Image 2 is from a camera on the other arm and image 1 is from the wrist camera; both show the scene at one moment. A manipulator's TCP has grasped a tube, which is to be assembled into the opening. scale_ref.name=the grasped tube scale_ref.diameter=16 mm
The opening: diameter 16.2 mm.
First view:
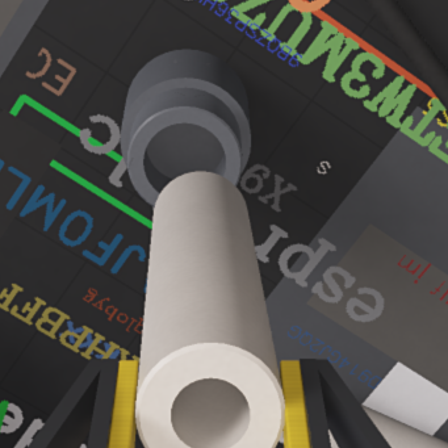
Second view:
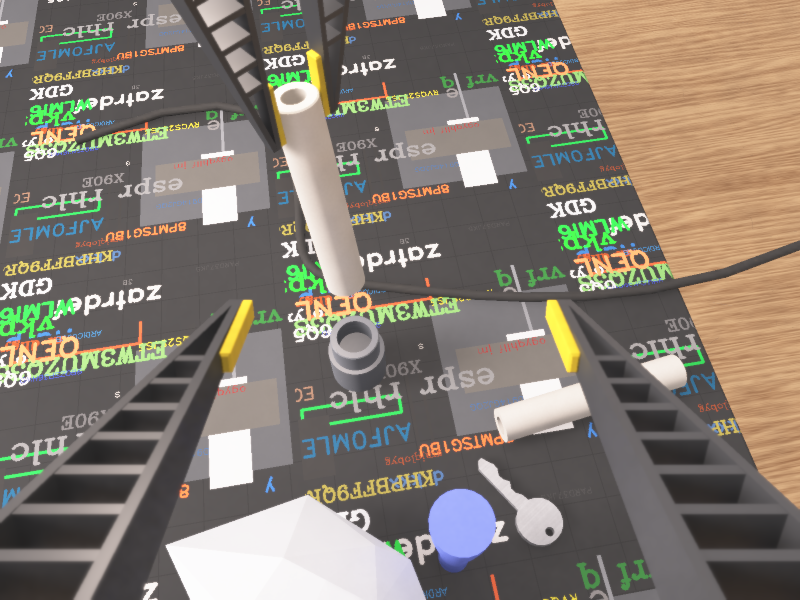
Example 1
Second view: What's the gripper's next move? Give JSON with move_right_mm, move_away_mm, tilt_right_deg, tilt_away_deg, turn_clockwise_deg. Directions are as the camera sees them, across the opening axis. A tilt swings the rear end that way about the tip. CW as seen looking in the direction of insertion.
{"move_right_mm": -0.4, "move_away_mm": -5.5, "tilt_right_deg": 4, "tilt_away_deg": -8, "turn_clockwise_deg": 0}

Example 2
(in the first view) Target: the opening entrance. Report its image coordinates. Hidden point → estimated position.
[184, 162]

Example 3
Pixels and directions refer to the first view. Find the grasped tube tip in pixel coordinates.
[200, 218]

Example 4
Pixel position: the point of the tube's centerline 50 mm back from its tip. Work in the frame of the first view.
[204, 303]

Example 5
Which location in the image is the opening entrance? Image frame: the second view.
[354, 336]

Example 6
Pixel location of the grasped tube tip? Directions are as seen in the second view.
[345, 281]

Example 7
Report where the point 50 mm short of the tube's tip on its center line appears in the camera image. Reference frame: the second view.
[320, 193]

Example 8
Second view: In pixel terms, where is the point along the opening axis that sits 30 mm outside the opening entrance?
[348, 303]

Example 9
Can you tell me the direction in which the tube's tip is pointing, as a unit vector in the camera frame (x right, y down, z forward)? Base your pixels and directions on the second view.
[0.12, 0.61, 0.79]

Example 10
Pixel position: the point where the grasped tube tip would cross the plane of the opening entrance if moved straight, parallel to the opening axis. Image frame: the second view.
[353, 326]

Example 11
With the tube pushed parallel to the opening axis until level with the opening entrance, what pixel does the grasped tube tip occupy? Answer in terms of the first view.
[201, 141]
